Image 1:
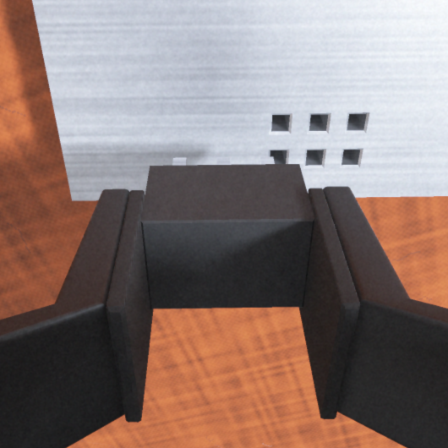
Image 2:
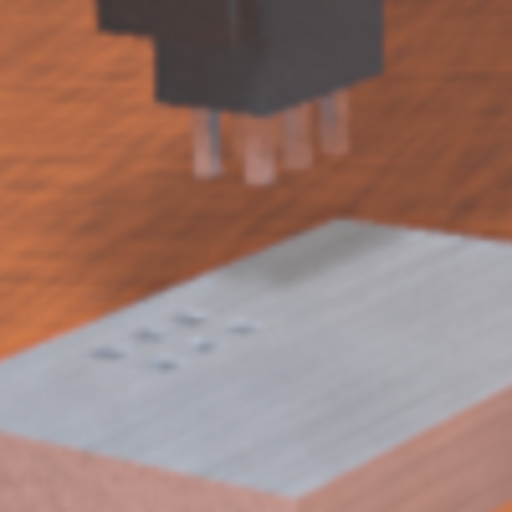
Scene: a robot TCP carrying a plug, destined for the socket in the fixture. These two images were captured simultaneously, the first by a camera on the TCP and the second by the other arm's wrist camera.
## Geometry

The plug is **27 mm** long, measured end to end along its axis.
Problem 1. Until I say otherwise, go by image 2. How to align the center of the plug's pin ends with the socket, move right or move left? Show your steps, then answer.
Leading end at (271, 163), socket at (176, 339)
Gap along the axis ≈ 17.3 mm
Pushed straight in, it lands at (275, 296)
Its miss has a component of 99.5 px right
Scale that way ≈ 7.94 px/mm
Offset = 99.5 / 7.94 = 12.5 mm
So: Left

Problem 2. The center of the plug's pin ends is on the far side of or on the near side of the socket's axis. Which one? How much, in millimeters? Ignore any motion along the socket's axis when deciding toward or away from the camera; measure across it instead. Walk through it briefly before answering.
Image 2: leading end at (271, 163), socket at (176, 339)
Image 1: leading end at (223, 182), socket at (316, 141)
Let g be the gap along the axis, d the offset away from image 2's camera, and s the offset to the right in image 2
s ≈ 12.5 mm
In image 2 it looks 21.3 mm out along the axis: 0.95 g + 0.3 d - 0.01 s = 21.3
In image 1 it looks -18.7 mm across the axis (right is positive): -0.97 d - 0.24 s = -18.7
Solving: g = 17.4 mm, d = 16.2 mm
So: Far side, 16.2 mm
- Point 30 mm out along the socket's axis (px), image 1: (343, 217)
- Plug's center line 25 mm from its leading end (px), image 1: (227, 261)
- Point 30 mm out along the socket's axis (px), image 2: (166, 96)
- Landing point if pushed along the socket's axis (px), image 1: (221, 142)
